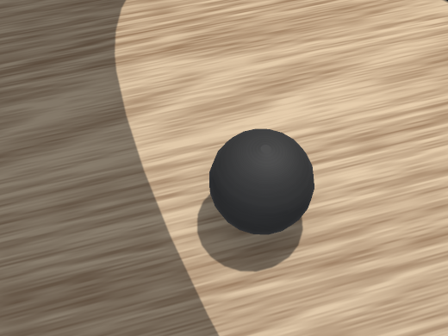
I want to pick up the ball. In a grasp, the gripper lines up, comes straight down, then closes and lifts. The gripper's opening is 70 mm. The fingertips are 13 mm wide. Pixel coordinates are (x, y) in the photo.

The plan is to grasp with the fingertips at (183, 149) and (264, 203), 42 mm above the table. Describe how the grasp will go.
A finger hits the ball on the way in.
